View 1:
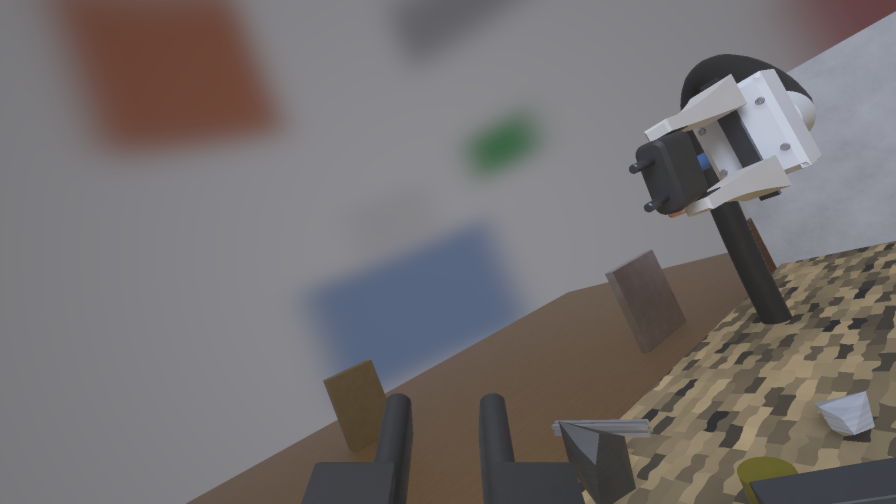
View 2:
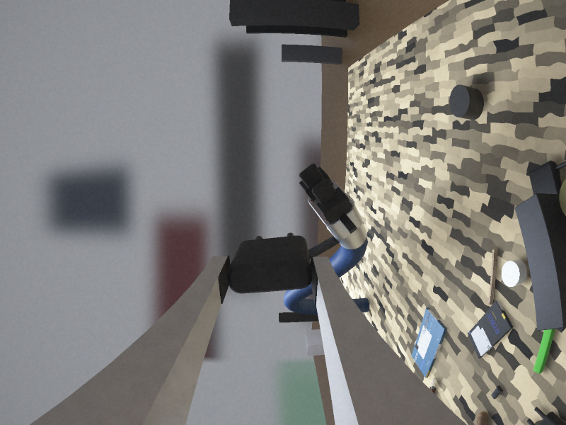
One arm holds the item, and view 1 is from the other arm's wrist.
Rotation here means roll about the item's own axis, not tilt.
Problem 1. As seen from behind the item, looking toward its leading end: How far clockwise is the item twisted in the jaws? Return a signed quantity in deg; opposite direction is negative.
-7

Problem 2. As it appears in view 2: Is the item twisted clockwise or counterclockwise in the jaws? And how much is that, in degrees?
counterclockwise, 7°

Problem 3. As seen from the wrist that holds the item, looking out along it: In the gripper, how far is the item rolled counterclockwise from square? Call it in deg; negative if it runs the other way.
7
